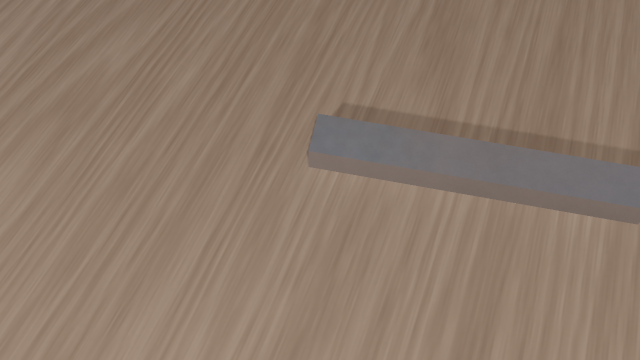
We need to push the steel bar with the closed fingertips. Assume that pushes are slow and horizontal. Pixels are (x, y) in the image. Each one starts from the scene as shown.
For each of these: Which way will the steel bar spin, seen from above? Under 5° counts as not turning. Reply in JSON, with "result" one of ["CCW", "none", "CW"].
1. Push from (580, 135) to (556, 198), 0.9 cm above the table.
{"result": "CW"}
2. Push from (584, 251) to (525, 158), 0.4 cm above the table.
{"result": "CCW"}
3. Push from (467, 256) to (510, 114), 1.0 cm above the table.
{"result": "CCW"}
